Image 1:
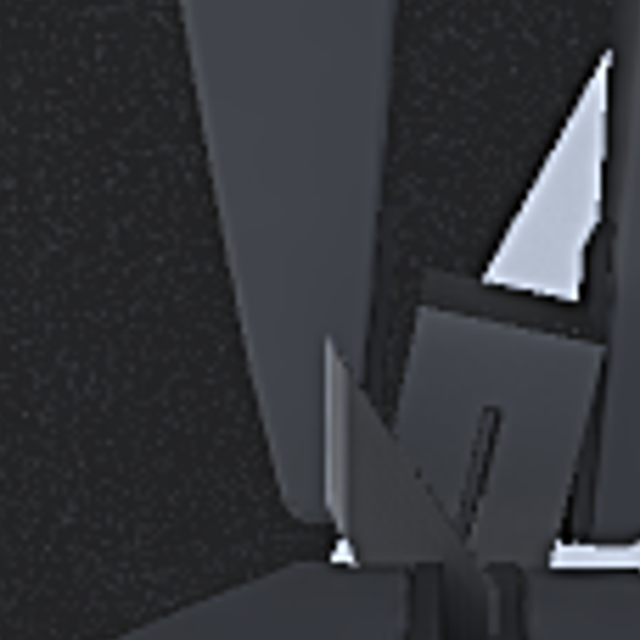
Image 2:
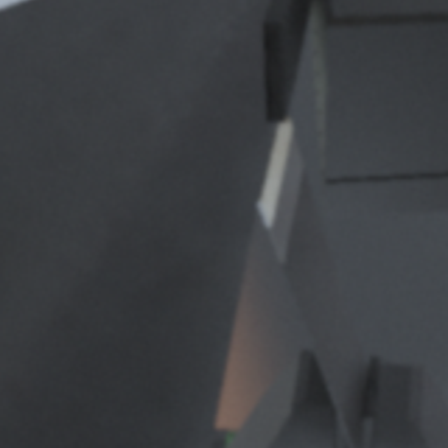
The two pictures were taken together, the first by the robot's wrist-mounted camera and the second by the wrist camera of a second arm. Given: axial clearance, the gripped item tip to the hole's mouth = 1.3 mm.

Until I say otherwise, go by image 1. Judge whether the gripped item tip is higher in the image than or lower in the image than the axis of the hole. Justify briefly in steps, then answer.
Tip at (328, 420), hole at (473, 493)
Gap along the axis ≈ 1.3 mm
Pushed straight in, it lands at (329, 416)
Its miss has a component of 75.6 px up in the image
Scale that way ≈ 13.8 px/mm
Offset = 75.6 / 13.8 = 5.5 mm
=> higher
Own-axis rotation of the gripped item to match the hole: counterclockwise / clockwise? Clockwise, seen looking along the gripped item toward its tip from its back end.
clockwise
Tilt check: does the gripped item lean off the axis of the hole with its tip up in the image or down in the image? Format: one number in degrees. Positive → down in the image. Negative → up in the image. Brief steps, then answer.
Tip at (328, 420)
30 mm back along its center line: (392, 537)
If it were straight, that would be at (290, 522)
The difference has a component of 16.7 px down in the image
At about 17.43 px/mm, that's 16.7 / 17.43 = 1.0 mm
Its back end leans asin(1.0 / 30) = 2° that way, so its tip points up in the image
=> -2
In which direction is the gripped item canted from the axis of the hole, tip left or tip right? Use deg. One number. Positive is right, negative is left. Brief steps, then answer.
Tip at (328, 420)
30 mm back along its center line: (392, 537)
If it were straight, that would be at (290, 522)
The difference has a component of 100.3 px right
At about 18.06 px/mm, that's 100.3 / 18.06 = 5.6 mm
Its back end leans asin(5.6 / 30) = 11° that way, so its tip points left
=> -11
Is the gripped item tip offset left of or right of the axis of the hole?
left
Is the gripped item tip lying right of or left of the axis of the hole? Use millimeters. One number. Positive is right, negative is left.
-10.2
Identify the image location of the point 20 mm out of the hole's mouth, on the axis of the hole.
(474, 566)
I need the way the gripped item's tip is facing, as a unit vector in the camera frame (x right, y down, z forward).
[-0.15, -0.33, 0.93]
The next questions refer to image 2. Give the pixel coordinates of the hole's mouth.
(383, 110)
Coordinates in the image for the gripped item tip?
(271, 150)
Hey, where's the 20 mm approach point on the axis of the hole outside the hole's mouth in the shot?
(375, 229)
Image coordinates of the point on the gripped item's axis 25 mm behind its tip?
(319, 290)
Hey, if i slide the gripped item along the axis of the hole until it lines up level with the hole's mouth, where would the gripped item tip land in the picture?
(270, 141)
